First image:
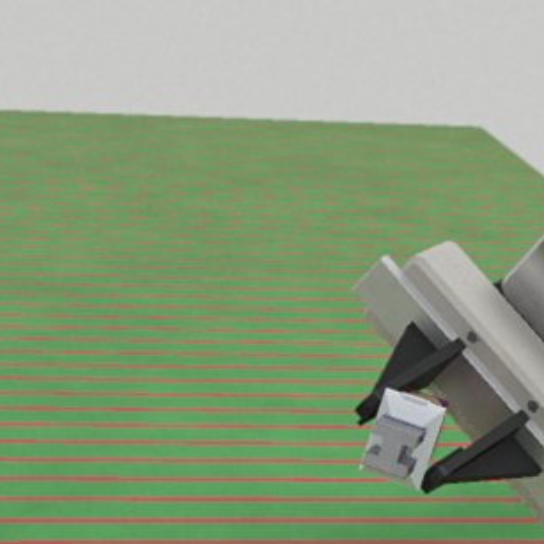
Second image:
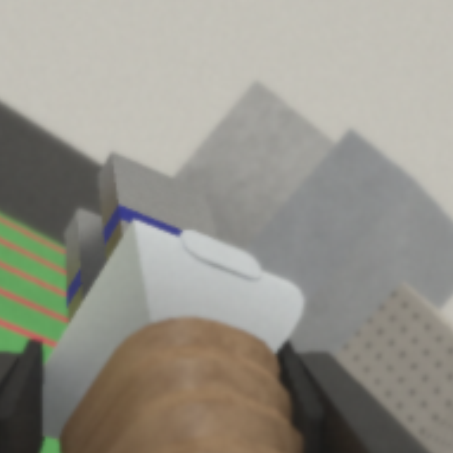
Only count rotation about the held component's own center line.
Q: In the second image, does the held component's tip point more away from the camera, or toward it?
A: away
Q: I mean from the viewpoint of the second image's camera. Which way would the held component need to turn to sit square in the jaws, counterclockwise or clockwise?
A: counterclockwise
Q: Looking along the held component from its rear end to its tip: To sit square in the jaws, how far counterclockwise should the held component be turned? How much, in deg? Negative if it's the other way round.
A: 29
